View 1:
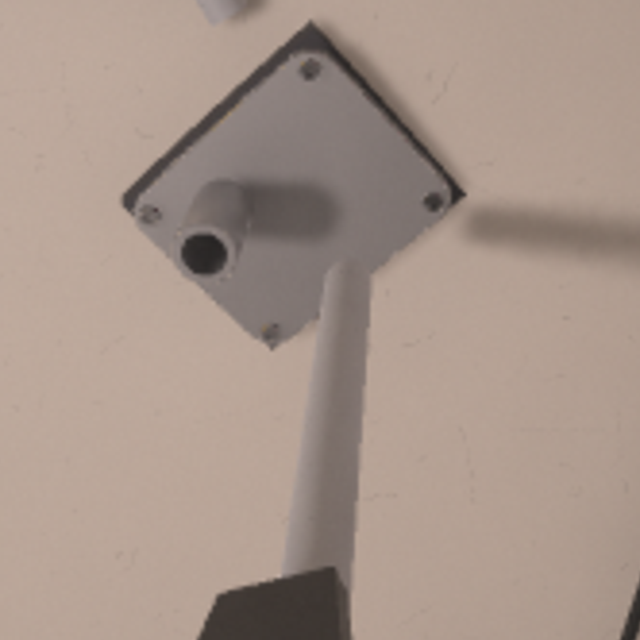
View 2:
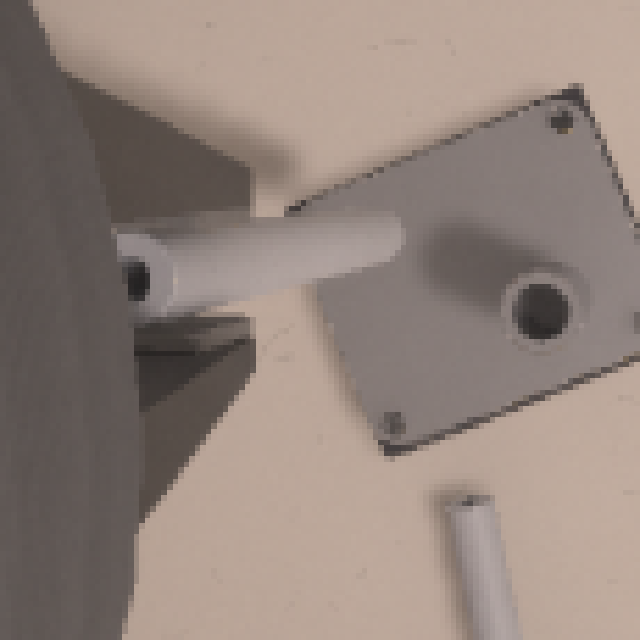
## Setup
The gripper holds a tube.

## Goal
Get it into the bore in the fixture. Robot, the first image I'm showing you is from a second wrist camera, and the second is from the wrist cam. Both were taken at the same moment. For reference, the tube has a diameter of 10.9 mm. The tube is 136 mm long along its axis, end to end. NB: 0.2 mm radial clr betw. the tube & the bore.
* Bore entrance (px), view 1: [204, 254]
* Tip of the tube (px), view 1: [348, 280]
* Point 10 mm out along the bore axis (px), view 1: [196, 272]
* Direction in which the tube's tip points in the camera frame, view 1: [0.01, -0.50, 0.87]
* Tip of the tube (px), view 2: [375, 235]
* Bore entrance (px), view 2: [541, 312]
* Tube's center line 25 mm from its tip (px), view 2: [348, 240]
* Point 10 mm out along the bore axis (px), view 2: [536, 316]
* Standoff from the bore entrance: 6 mm
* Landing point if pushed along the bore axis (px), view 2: [381, 234]
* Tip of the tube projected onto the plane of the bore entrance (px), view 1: [350, 270]
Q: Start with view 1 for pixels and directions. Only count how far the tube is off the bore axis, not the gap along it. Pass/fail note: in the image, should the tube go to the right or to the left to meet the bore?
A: To the left
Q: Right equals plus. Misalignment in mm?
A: 35 mm
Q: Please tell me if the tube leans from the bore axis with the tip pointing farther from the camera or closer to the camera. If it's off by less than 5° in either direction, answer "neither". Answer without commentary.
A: neither
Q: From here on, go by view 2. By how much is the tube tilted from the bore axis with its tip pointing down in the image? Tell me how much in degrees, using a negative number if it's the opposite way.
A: 0.0
